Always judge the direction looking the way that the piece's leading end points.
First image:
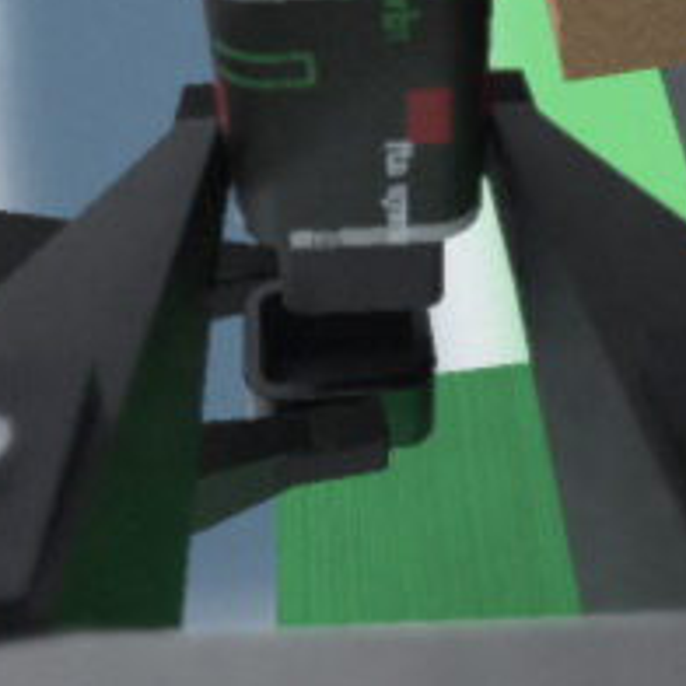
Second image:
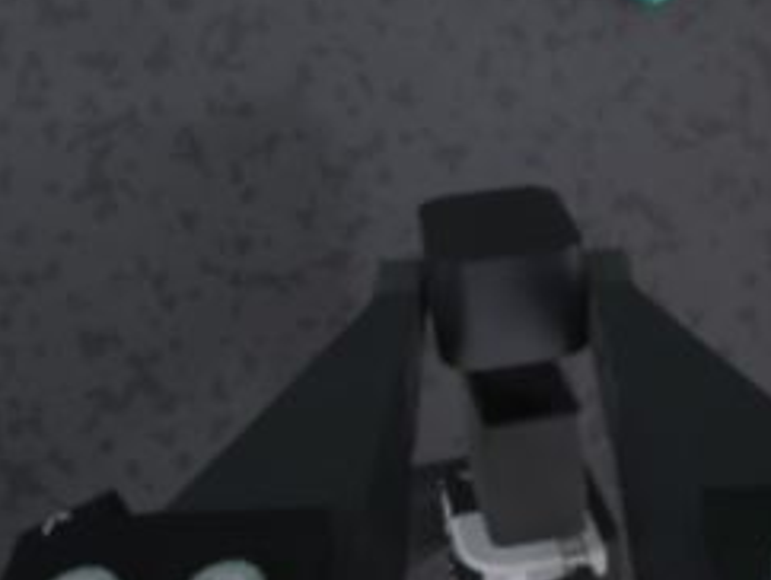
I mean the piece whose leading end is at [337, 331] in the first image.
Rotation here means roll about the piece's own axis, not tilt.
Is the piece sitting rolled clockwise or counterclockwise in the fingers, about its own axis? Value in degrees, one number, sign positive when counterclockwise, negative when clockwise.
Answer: 7
